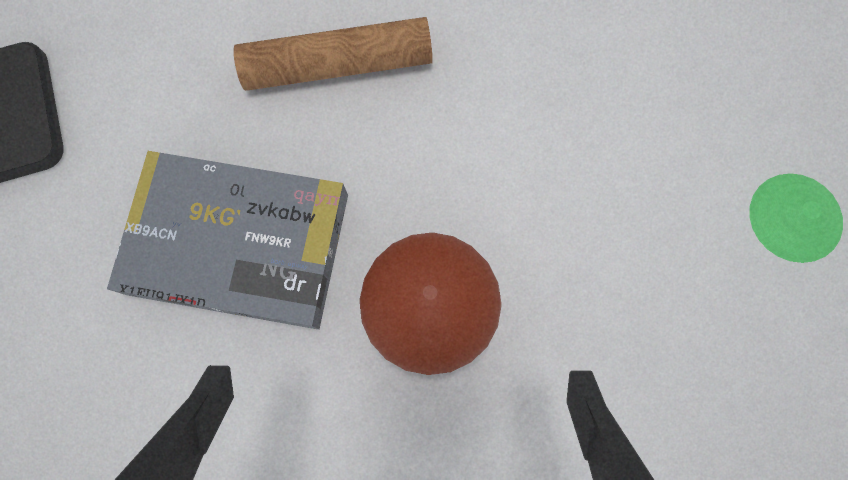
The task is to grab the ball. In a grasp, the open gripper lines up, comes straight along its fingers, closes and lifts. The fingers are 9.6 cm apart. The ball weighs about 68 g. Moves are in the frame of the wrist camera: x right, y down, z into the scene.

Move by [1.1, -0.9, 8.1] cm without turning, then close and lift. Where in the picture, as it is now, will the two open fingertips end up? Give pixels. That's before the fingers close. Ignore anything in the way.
[318, 315] and [549, 318]

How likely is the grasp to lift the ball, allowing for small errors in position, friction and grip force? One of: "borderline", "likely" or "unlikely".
likely
